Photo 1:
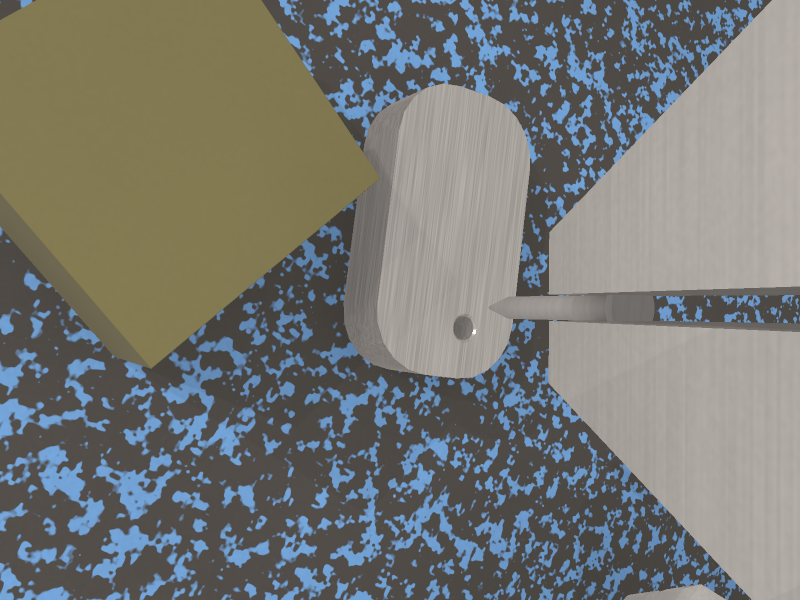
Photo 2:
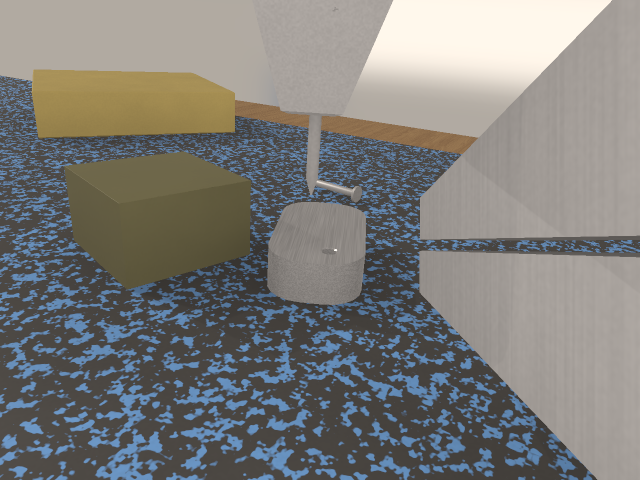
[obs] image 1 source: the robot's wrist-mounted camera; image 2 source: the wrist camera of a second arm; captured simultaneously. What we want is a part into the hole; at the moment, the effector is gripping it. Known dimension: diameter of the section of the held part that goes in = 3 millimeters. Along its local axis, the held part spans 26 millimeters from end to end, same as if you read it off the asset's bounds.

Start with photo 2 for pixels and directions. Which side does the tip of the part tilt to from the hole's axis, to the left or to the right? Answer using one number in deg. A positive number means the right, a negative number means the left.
0

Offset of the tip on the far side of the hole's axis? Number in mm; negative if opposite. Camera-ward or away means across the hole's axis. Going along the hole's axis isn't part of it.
2.8

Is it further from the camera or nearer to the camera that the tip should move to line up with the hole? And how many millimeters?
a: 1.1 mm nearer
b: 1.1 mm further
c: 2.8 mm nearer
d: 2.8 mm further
c

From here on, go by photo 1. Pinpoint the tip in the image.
[489, 307]

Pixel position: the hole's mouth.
[464, 328]

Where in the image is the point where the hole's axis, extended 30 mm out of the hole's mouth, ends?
[603, 334]

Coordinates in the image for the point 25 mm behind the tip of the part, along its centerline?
[624, 308]

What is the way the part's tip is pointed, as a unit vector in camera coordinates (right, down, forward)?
[-0.50, 0.01, 0.87]

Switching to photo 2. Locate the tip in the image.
[311, 194]

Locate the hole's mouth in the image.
[329, 250]

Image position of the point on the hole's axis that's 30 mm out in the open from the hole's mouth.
[338, 135]

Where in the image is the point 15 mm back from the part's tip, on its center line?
[314, 135]

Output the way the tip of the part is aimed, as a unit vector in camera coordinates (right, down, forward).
[-0.06, 0.92, 0.39]

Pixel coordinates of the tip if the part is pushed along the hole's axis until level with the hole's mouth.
[307, 244]

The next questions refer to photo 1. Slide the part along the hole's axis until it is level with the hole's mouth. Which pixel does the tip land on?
[435, 307]

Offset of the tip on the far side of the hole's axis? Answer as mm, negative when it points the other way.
-5.5

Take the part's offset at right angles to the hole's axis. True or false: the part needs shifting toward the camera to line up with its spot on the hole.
False
